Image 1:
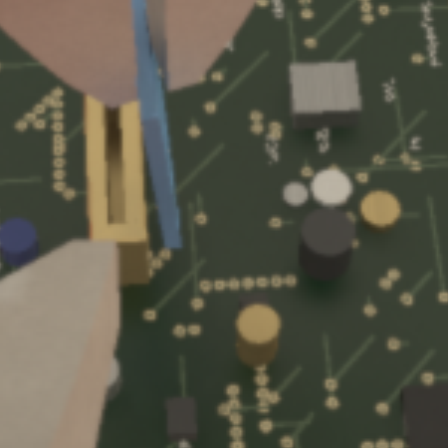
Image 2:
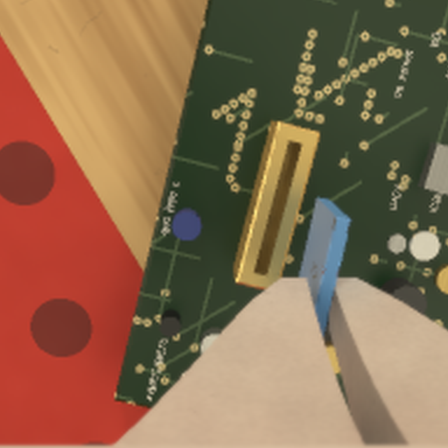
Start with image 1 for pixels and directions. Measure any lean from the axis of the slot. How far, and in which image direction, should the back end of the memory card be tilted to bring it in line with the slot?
4° to the right

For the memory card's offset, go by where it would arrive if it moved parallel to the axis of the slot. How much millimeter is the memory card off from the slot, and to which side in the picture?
6.7 mm to the right

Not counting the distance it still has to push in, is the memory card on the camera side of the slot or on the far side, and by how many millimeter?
On the camera side, 7.9 mm.

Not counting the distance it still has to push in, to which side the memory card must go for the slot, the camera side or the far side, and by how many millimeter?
To the far side, 7.9 mm.

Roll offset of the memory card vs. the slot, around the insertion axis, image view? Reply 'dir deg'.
ccw 3

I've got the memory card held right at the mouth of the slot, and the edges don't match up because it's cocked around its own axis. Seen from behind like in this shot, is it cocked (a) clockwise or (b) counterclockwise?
b

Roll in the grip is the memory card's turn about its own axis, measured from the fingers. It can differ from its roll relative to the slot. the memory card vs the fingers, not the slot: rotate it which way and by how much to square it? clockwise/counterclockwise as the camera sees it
counterclockwise, 11°

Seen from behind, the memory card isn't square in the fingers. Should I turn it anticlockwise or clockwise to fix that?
anticlockwise
